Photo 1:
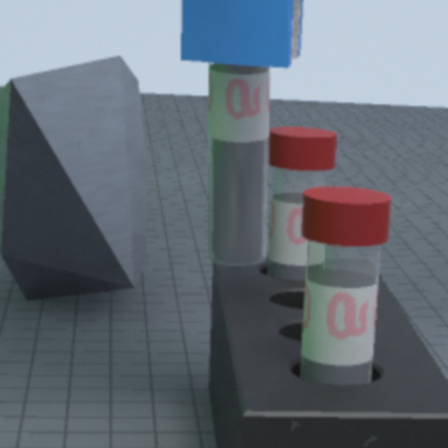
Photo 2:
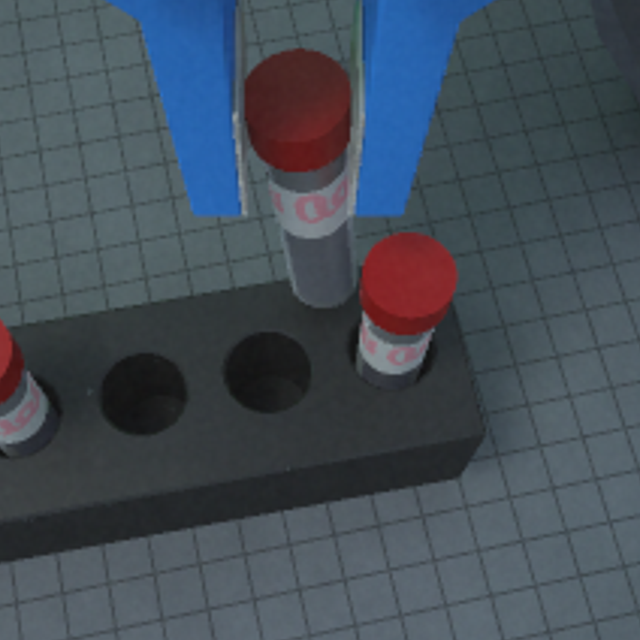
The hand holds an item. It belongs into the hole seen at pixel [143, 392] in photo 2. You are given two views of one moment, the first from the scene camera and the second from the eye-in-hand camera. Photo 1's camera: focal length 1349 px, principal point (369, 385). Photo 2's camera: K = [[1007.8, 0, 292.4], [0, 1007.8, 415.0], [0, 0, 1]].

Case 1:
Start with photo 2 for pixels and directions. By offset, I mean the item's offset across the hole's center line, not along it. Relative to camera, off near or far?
Far
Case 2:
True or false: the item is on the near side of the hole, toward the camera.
False
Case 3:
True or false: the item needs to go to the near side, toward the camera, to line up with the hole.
True
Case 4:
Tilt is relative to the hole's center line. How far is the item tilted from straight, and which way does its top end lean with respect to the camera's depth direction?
2 degrees, top end away from the camera
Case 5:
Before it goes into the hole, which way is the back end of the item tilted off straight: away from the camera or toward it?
The back end is tilted 2° away from the camera.
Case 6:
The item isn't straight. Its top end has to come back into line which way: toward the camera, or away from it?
toward
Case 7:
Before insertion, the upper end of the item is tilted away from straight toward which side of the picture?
Left
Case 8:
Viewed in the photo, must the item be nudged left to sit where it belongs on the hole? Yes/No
Yes
